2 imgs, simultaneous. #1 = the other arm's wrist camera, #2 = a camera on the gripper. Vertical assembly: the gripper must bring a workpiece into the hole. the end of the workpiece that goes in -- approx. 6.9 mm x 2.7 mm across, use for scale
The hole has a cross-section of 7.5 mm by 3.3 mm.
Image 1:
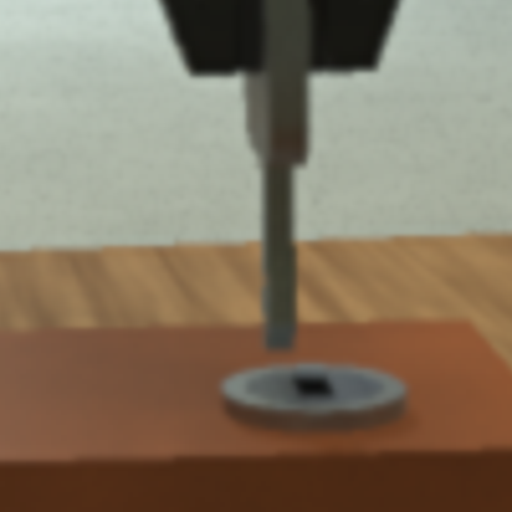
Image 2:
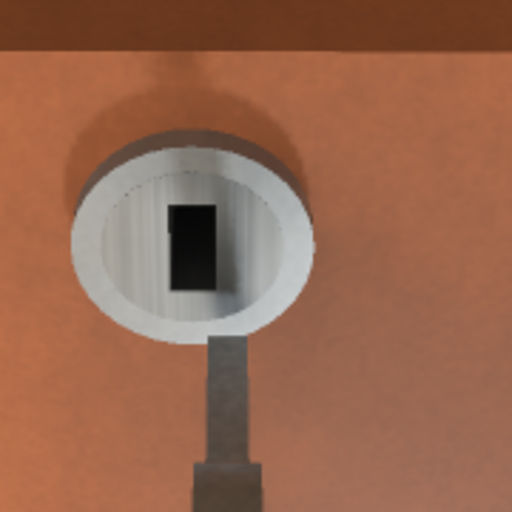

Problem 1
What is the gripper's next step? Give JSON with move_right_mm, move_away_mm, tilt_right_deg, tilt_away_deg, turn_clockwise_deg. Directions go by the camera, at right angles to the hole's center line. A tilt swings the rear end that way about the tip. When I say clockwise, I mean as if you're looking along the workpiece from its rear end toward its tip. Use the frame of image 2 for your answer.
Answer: {"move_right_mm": -2.6, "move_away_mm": -6.6, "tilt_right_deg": 0, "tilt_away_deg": 0, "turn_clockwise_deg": 0}
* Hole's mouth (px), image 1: [313, 386]
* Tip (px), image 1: [279, 347]
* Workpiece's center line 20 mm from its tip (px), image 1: [275, 140]
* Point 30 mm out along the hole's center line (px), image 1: [309, 66]
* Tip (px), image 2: [227, 346]
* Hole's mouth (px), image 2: [192, 248]
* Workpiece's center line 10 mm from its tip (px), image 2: [227, 461]
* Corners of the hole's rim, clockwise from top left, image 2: [168, 204], [215, 204], [216, 291], [169, 291]
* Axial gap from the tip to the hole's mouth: 2.2 mm
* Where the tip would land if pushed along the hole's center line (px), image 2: [227, 324]
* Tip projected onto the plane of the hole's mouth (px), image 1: [279, 369]
